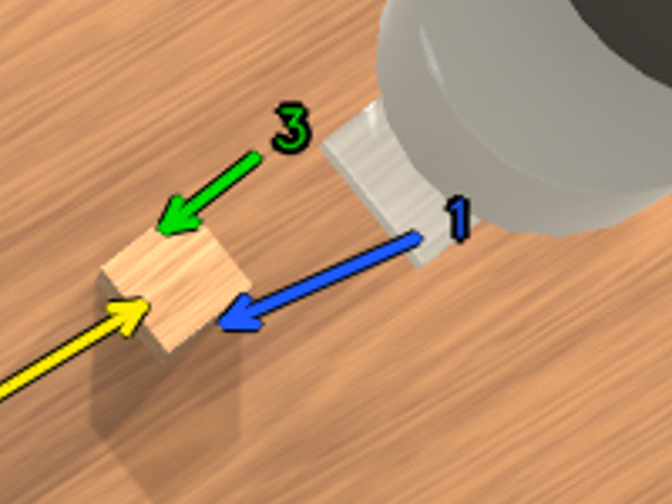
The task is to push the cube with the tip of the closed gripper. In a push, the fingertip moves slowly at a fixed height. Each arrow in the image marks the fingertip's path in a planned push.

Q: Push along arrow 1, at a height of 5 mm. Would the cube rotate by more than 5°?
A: Yes.
